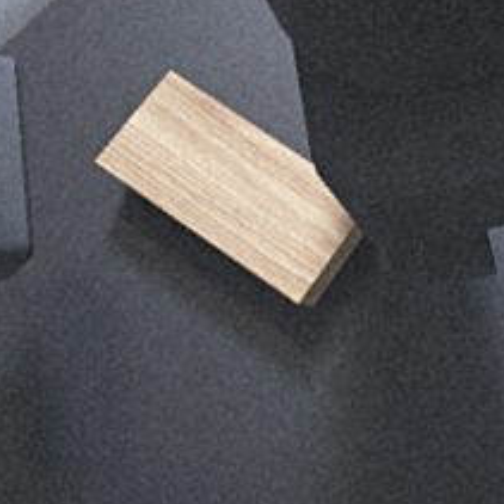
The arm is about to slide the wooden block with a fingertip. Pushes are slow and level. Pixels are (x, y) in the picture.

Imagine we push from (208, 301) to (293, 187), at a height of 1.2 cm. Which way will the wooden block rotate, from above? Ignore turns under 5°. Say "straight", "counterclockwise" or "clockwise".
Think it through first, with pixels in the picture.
In the picture, it goes mostly up.
The center of mass is at (242, 189).
The push's line passes right of the center of mass.
Pushing up, right of the center of mass, turns it counterclockwise.
Answer: counterclockwise
